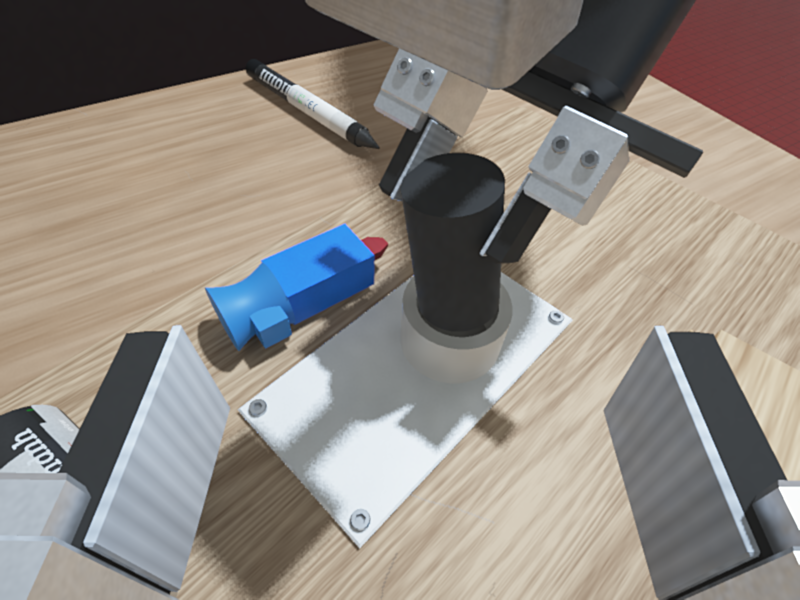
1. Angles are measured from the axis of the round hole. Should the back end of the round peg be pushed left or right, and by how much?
Right, 9.4°

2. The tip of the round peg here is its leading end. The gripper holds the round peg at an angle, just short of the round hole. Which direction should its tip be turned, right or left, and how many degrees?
Left, 9.4 degrees

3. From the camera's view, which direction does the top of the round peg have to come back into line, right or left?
Right
